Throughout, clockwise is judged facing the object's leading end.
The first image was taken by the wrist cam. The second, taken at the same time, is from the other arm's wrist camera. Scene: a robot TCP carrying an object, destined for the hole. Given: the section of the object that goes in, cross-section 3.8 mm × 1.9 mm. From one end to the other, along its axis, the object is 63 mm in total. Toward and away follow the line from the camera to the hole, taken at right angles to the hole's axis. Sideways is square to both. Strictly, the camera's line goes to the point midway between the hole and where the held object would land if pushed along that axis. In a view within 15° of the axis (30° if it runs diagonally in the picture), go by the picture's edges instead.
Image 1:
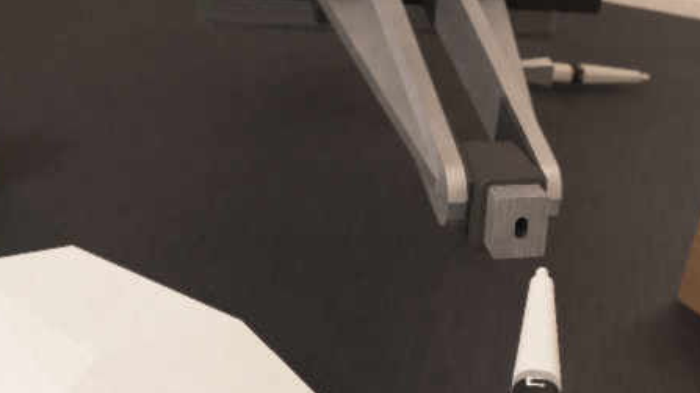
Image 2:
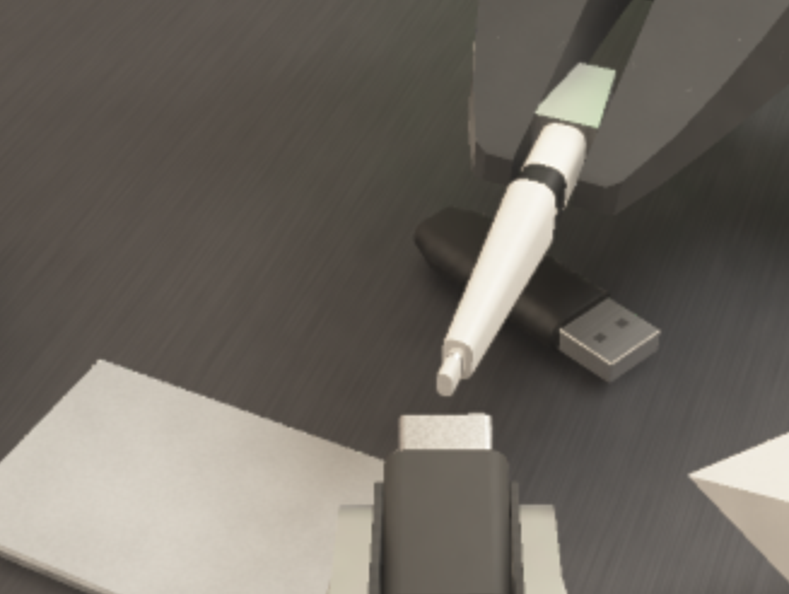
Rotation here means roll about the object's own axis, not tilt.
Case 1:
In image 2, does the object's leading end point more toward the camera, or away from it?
toward
